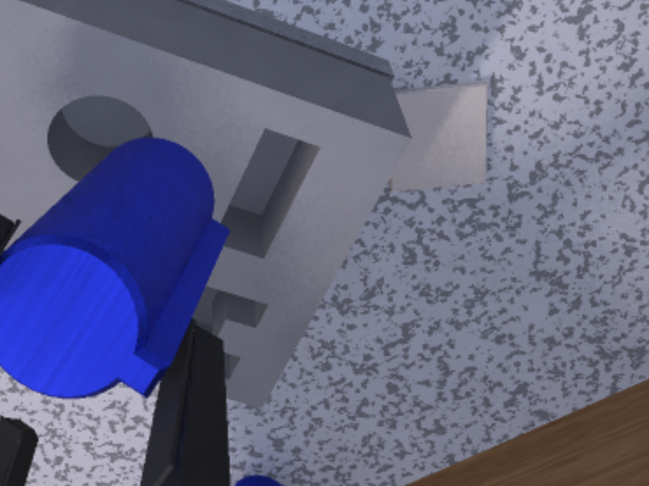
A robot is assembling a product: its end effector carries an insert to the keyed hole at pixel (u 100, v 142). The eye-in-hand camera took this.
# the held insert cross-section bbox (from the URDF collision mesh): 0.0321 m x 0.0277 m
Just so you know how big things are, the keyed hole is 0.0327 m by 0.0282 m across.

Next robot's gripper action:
Tilt the insert's back end 12° right and 13° farther from the camera, pivoting on its leading end. Turn it 9° counterclockwise, as seen from its back end. Shift the insert 15.2 mm left and 12.4 mm farther from the camera. Then push it straight in.
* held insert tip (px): (154, 195)
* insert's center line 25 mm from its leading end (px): (123, 236)
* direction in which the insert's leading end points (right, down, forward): [0.13, -0.18, 0.98]
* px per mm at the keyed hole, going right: 3.8
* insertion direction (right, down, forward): [-0.03, -0.44, 0.90]
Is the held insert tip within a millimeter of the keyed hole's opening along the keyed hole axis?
no
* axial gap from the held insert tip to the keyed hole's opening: 38.5 mm
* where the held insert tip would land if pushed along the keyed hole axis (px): (165, 113)
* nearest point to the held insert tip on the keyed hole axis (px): (78, 228)
